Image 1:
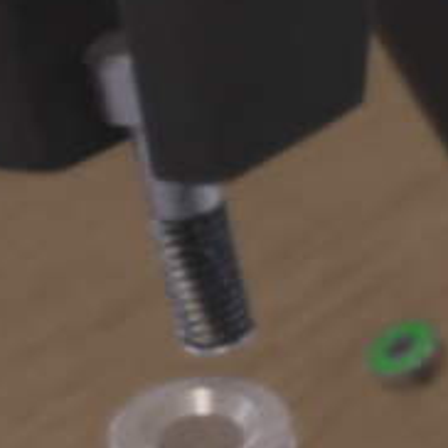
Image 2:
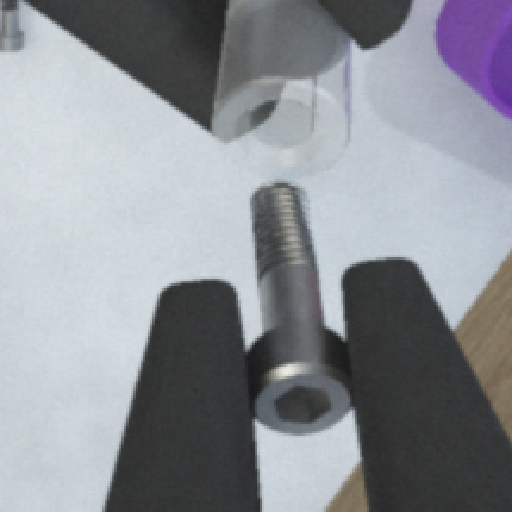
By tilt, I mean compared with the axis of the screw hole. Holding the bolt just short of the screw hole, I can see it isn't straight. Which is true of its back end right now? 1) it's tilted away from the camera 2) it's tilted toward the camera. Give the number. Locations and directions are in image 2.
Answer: 2
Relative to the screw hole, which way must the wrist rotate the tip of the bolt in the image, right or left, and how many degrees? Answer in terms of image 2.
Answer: Right, 8 degrees
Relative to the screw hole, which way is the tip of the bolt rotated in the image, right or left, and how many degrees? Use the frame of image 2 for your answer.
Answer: Left, 8 degrees
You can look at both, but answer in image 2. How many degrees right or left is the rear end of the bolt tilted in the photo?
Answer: 8° right.
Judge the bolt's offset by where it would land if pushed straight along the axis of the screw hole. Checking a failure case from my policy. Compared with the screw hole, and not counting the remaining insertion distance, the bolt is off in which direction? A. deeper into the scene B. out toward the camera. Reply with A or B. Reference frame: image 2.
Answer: A
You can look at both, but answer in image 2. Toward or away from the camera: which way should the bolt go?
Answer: Toward the camera
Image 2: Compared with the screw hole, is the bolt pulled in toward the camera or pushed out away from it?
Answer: Pushed out
